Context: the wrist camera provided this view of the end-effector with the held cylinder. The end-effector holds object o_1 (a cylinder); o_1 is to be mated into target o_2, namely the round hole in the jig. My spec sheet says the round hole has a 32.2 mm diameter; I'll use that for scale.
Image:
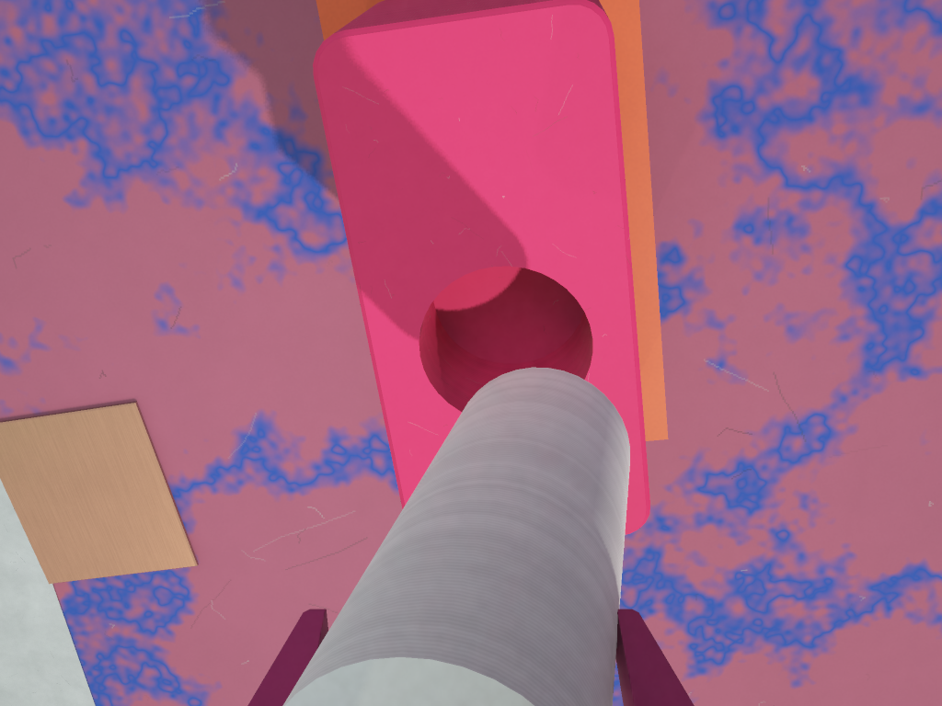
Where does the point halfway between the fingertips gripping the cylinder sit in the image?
(471, 622)
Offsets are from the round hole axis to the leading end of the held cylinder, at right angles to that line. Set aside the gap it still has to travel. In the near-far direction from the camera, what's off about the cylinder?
It's too far from the camera.
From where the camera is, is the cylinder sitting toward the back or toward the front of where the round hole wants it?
back
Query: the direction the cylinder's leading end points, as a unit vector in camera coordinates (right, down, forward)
[0.18, -0.25, 0.95]
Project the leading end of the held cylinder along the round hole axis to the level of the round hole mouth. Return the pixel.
(540, 362)
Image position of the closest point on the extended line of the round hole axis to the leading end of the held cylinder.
(498, 435)
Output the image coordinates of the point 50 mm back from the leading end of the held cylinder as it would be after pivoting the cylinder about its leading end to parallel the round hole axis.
(541, 688)
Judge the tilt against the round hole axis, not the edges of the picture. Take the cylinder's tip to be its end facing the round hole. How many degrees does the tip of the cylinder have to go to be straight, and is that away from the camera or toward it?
10°, toward the camera
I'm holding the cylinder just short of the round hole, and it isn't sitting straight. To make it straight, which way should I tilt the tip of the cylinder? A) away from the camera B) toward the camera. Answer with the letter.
B
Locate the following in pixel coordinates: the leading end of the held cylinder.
(540, 452)
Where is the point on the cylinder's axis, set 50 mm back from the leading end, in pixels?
(488, 615)
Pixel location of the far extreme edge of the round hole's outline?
(503, 423)
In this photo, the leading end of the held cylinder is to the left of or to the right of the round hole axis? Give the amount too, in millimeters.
right, 6.6 mm
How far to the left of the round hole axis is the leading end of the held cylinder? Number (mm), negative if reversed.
-6.6
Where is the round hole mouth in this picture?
(505, 347)
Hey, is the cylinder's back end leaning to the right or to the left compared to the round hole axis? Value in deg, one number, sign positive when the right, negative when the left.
-7
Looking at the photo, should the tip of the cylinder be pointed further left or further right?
It should be pointed further left.
